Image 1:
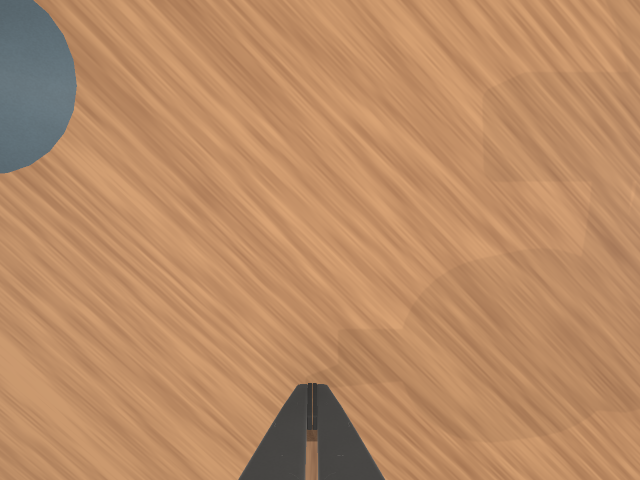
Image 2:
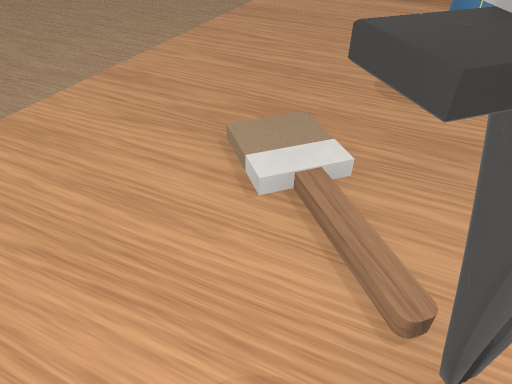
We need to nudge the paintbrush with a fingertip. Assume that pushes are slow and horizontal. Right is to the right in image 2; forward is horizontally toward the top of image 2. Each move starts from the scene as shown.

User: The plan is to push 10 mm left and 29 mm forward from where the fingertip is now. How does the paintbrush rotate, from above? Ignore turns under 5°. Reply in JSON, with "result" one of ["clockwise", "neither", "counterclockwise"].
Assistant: {"result": "neither"}

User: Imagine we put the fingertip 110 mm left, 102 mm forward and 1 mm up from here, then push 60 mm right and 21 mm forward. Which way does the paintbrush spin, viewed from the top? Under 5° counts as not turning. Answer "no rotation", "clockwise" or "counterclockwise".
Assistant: no rotation

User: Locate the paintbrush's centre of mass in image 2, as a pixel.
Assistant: (304, 173)

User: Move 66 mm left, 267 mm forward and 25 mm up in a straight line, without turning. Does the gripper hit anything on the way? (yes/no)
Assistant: yes

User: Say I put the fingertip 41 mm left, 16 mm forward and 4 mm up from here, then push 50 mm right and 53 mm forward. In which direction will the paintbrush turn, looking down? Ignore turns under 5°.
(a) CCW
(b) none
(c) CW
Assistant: a

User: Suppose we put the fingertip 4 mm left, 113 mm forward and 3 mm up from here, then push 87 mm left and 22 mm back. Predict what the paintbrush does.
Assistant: It slides, and turns clockwise by about 50° (seen from above).

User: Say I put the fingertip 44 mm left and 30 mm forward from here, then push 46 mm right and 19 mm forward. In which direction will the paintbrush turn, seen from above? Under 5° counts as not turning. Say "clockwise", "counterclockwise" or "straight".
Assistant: counterclockwise

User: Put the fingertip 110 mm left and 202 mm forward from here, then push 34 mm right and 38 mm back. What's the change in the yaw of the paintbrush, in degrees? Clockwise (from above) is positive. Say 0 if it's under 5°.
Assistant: 0

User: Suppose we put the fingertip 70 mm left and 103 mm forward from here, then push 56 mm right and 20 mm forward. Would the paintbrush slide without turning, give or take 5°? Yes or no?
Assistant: No

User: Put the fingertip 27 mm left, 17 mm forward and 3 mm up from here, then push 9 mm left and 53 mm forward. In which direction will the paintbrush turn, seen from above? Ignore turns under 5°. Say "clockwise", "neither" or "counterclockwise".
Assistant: neither

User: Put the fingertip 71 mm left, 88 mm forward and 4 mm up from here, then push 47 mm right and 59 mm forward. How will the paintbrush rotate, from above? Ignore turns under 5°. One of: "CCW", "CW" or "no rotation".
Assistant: CCW

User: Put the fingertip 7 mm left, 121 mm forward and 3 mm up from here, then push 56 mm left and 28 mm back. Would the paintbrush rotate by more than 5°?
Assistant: Yes.
